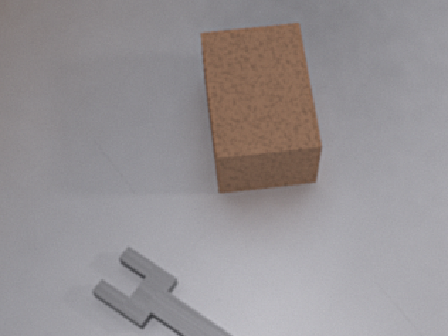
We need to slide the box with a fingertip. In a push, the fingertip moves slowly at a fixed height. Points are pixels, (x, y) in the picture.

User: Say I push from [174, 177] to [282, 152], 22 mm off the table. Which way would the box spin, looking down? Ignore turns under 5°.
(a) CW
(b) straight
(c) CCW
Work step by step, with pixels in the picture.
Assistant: In the picture, it goes mostly right.
The center of mass is at [258, 108]. Projected to the push's height, it's at [258, 113].
The push's line passes below the center of mass.
Pushing right, below the center of mass, turns it counterclockwise.
Answer: c
